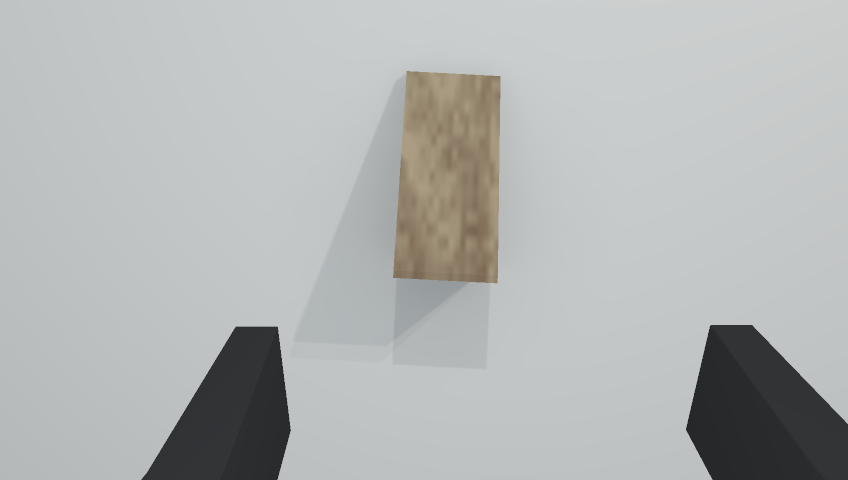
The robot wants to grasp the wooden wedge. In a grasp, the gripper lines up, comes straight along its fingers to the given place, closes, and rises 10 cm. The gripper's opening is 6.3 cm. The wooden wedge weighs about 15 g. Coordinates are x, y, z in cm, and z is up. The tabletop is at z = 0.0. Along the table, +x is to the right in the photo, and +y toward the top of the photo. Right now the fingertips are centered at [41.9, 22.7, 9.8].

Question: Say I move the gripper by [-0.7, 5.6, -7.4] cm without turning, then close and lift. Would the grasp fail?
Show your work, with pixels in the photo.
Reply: Open fingertips: [314, 81] and [556, 80]
Their height above the table: 2.4 cm
Way in: clear.
Between the pads: nothing. They close 1.4 cm short of it.
Answer: Yes
